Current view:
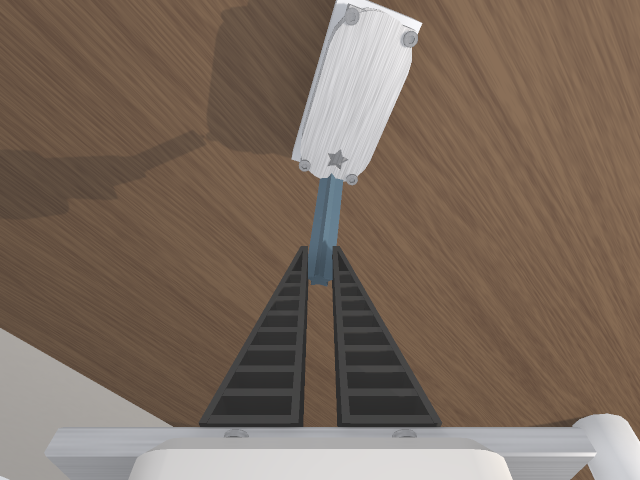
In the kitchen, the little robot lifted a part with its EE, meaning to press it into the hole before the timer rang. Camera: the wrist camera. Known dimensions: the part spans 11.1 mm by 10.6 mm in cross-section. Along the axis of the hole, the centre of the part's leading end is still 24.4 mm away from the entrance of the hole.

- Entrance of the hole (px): [336, 159]
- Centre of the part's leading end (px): [331, 181]
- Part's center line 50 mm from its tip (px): [319, 272]
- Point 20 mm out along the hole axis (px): [338, 177]
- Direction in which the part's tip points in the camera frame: [0.11, -0.82, 0.56]
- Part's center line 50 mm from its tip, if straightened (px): [335, 245]
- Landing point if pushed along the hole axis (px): [330, 160]
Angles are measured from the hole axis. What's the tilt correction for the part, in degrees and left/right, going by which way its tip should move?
8.0° left
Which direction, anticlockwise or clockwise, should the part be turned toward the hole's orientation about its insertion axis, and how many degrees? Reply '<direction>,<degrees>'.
clockwise,17.8
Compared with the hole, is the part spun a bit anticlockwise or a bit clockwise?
anticlockwise
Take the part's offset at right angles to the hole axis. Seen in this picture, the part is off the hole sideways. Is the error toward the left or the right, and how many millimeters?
Toward the left, 3.4 mm
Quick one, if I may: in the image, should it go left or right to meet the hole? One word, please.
right
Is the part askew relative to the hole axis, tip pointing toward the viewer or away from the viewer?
Toward
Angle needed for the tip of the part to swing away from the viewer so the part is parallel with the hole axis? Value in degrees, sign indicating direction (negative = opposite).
17.9
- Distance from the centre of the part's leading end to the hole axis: 3.4 mm
